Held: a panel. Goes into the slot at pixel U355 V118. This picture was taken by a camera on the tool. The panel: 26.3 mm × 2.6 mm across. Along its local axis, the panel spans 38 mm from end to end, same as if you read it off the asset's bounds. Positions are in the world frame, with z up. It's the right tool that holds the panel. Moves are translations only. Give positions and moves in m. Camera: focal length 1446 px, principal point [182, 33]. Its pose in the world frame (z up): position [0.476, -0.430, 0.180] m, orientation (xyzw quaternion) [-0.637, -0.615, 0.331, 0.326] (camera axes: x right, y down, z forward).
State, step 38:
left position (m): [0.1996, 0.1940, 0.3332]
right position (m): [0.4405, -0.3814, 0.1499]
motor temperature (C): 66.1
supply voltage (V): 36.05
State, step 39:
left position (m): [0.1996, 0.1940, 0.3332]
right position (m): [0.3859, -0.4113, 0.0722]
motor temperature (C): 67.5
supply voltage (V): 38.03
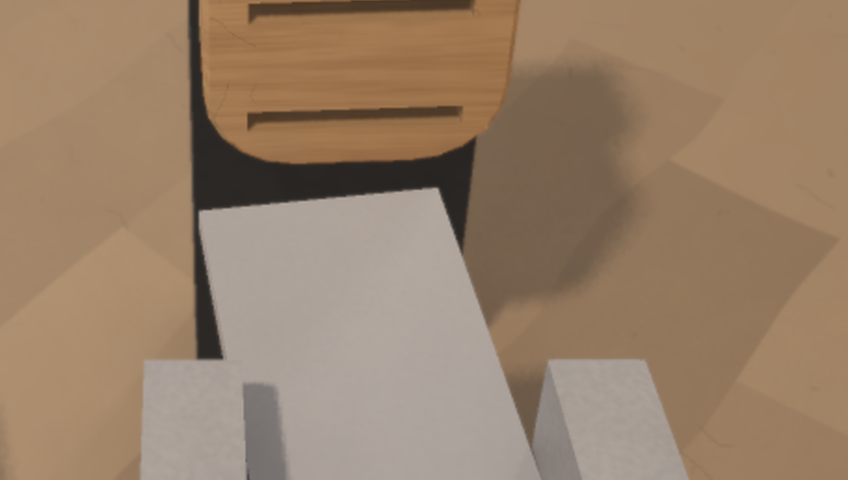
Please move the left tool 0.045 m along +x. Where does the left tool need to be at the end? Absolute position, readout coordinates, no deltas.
[0.2446, 0.1940, 0.3332]
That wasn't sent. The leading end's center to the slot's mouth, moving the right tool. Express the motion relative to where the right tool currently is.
[-0.0230, 0.0071, -0.0062]
